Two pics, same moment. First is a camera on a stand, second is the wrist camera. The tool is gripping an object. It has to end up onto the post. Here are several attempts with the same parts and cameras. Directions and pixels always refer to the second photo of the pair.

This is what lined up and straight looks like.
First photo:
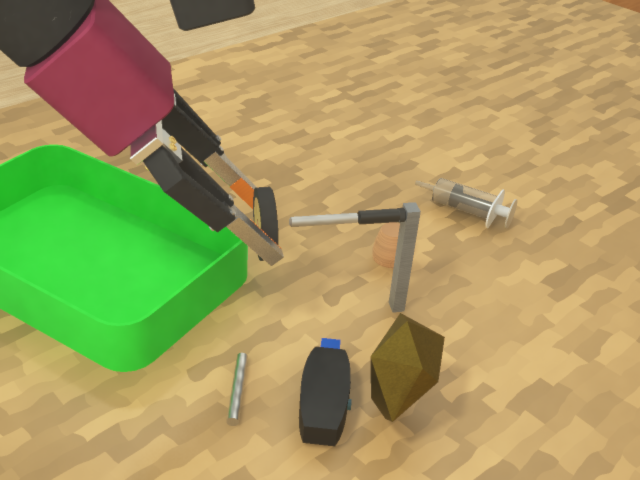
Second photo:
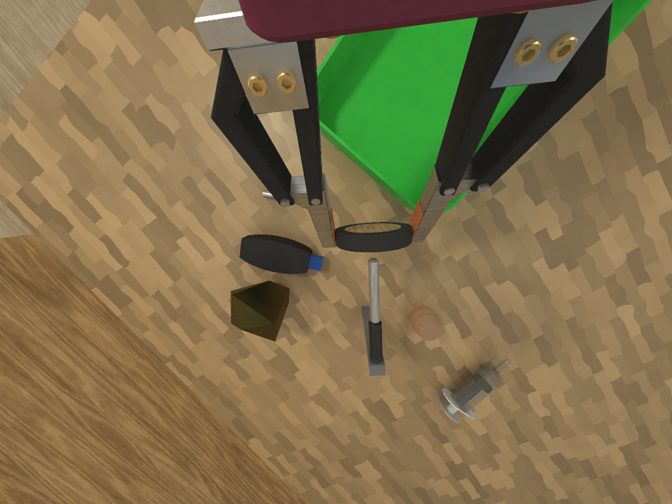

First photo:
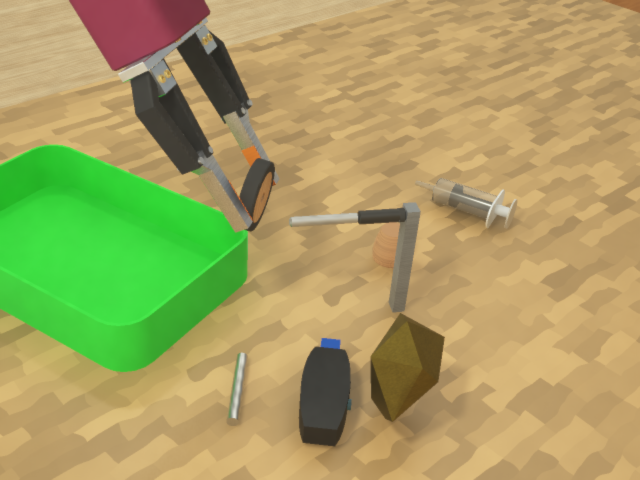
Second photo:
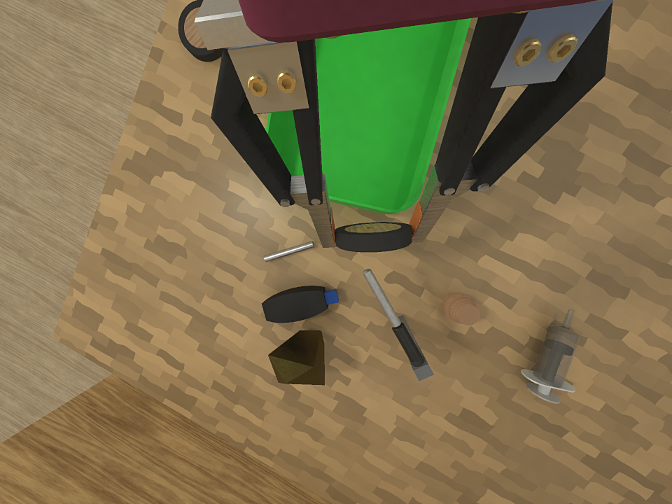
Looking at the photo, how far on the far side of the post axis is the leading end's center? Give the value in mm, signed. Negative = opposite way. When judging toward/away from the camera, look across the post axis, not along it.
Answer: -12.9
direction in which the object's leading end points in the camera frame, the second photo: [0.08, 0.96, 0.26]

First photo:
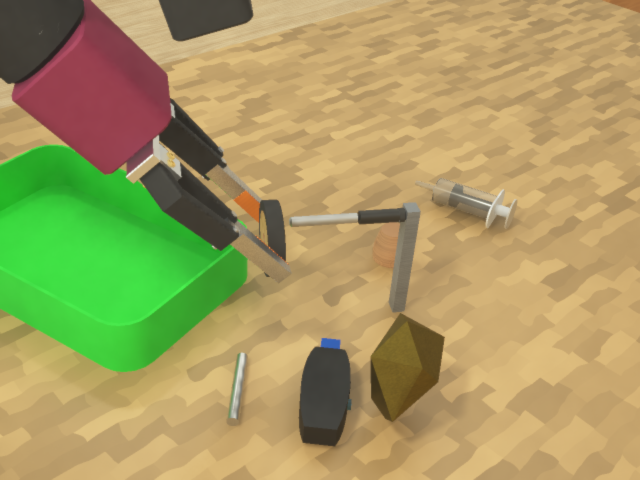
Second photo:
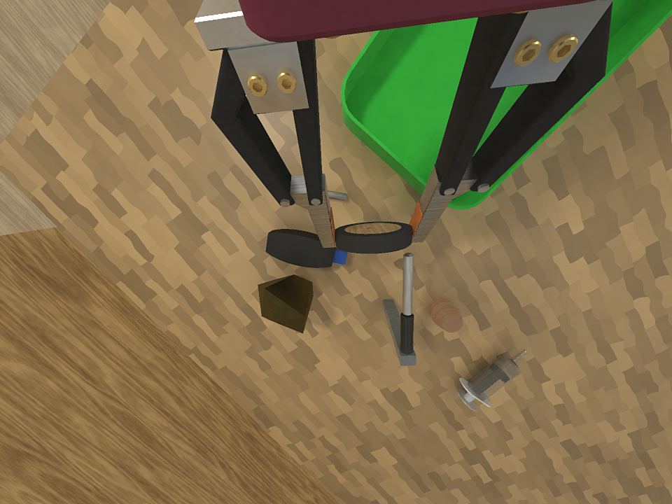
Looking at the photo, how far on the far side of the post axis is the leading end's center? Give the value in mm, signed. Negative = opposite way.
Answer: -11.0
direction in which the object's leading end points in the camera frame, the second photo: [0.08, 0.95, 0.29]

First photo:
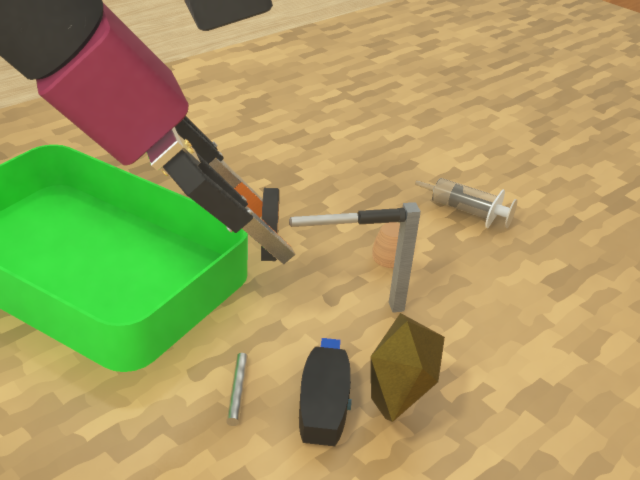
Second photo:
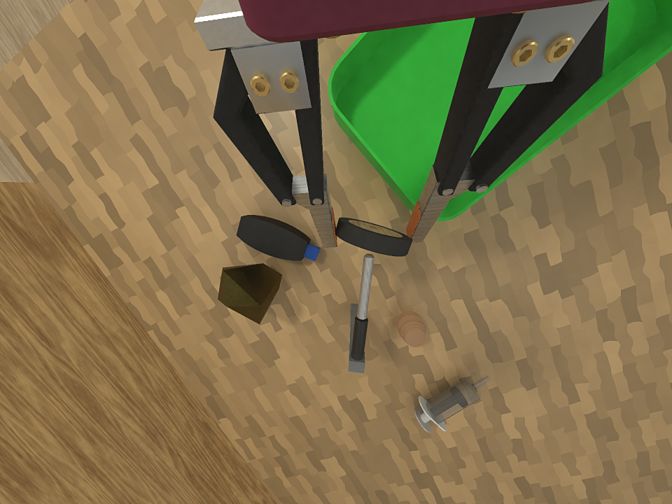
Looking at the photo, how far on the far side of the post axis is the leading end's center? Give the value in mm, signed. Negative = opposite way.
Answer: 1.6
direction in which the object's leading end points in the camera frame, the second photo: [-0.25, 0.93, 0.28]

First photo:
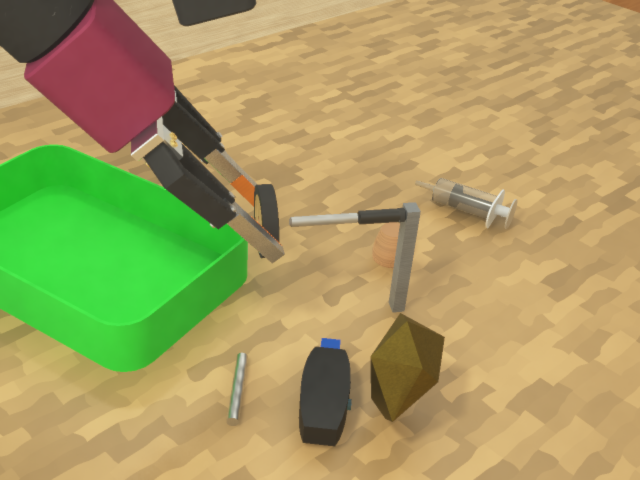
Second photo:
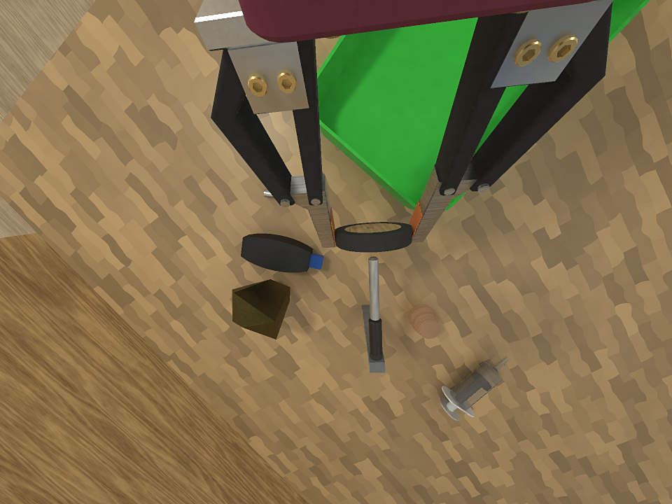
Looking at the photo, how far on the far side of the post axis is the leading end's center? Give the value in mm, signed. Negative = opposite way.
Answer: -2.5
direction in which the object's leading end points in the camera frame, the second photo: [0.08, 0.96, 0.26]
